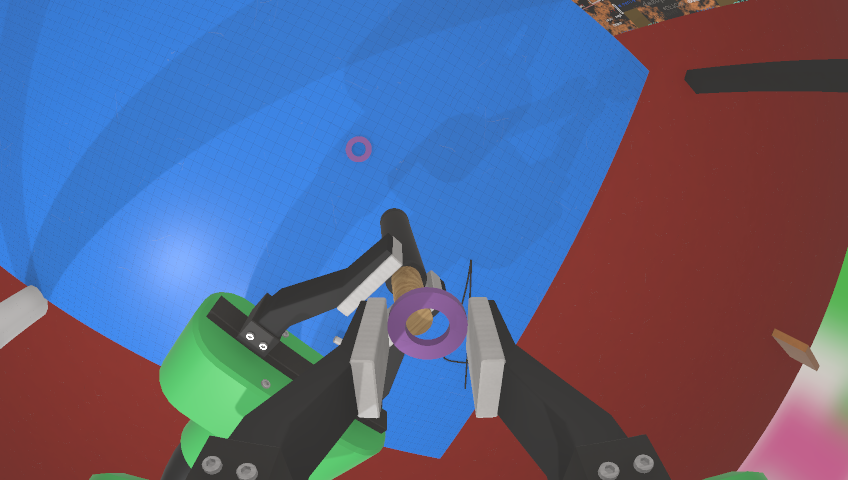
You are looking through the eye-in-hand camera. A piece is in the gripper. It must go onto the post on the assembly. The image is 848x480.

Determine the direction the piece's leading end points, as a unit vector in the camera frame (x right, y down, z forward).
[0.01, -0.33, 0.94]
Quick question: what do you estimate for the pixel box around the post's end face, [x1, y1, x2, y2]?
[396, 304, 432, 335]
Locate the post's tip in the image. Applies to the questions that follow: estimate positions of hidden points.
(414, 320)
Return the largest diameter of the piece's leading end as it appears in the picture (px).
78
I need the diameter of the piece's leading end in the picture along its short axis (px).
66
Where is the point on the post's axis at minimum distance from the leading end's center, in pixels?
(415, 324)
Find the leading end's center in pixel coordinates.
(427, 321)
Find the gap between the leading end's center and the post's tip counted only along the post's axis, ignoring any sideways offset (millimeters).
3.2
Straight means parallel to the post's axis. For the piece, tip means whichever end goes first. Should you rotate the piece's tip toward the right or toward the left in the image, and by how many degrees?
Toward the left, 8°
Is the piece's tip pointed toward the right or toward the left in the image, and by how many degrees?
Toward the right, 8°
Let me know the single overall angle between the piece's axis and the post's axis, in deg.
8
